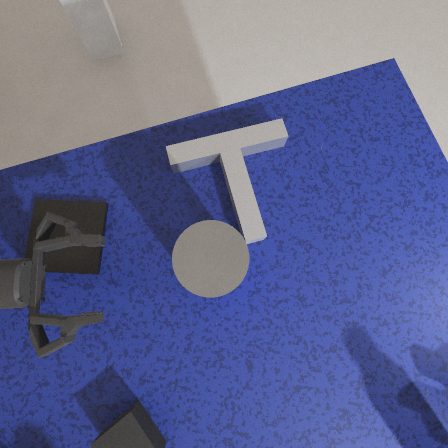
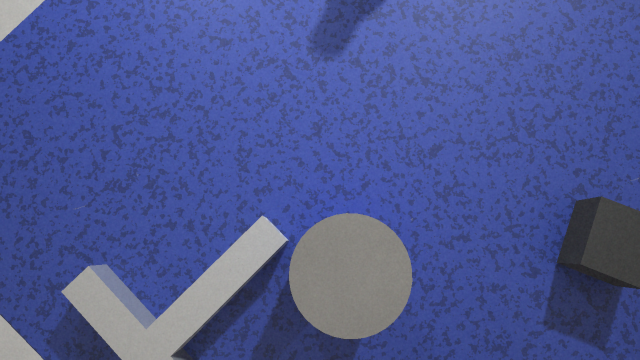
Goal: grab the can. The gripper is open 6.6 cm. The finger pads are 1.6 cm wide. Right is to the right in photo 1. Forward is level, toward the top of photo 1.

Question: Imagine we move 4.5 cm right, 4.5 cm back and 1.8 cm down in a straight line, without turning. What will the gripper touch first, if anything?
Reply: Nothing
